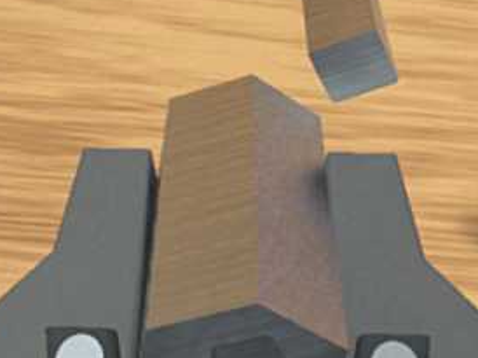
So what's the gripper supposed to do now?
Roll the gripped adapter 3° counterclockwise, as seen from its tail end. Shift the gripped adapter 15.6 mm right and 3.8 mm closer to the camera. Then slide it straight on.
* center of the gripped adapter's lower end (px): [238, 138]
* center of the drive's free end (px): [353, 67]
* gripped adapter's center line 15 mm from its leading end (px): [238, 234]
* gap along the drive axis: 7.4 mm
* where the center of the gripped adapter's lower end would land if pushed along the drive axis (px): [238, 98]
